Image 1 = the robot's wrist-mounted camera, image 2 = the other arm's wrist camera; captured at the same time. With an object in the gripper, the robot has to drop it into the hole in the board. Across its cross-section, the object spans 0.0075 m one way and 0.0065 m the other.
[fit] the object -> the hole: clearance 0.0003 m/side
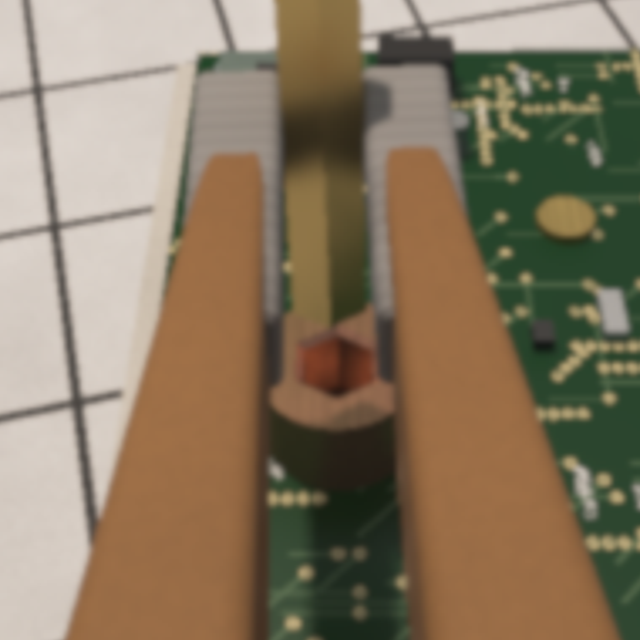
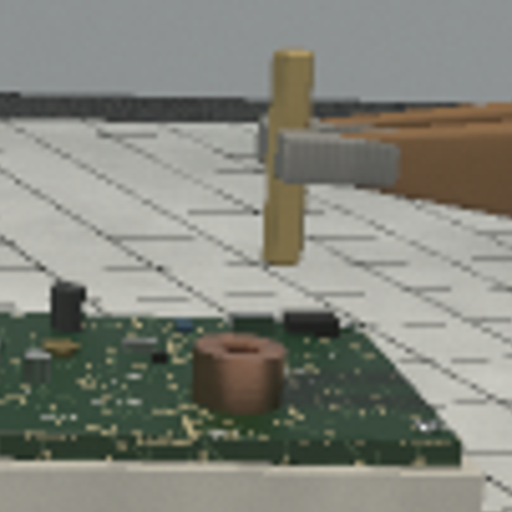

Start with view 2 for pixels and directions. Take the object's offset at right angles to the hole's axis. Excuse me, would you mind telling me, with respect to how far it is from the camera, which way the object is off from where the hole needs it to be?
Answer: Too far from the camera

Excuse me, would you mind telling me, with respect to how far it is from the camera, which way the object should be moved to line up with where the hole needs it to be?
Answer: Nearer the camera

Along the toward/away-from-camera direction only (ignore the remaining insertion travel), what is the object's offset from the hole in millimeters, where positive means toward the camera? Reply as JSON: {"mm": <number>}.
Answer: {"mm": -1}

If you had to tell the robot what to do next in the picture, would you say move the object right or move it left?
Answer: I'd say move it left.

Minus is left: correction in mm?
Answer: -6 mm

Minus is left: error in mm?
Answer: 6 mm

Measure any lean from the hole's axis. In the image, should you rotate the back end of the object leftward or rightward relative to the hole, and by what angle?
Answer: Rightward, 2°
